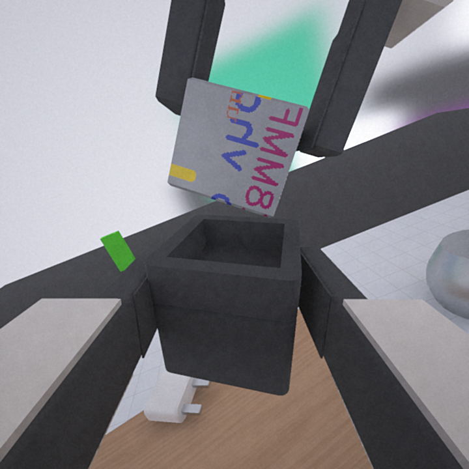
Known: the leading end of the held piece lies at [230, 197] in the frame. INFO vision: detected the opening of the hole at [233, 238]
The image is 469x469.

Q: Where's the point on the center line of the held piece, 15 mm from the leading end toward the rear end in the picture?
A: [242, 154]
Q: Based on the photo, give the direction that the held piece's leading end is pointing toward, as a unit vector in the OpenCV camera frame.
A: [-0.27, 0.92, 0.28]
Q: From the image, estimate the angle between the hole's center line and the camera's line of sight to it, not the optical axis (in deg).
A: 65.5°
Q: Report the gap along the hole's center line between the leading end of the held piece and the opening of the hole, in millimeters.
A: 13 mm
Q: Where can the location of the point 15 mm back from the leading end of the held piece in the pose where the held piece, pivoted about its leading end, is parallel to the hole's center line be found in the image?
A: [229, 153]
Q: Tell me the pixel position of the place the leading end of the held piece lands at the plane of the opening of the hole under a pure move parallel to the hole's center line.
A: [231, 231]
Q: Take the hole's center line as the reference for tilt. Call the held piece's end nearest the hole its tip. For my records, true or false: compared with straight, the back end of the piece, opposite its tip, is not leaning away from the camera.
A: False
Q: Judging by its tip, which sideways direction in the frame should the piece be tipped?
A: Right
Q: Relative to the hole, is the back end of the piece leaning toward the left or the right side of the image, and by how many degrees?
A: Toward the right side, 17.2 degrees
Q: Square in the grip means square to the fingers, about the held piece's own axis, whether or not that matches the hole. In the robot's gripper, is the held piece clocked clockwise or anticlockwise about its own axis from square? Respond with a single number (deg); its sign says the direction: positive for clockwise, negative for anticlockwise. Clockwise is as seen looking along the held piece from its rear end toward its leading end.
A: 11.1
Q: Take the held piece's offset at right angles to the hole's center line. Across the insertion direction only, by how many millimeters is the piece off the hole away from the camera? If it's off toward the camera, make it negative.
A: +6 mm
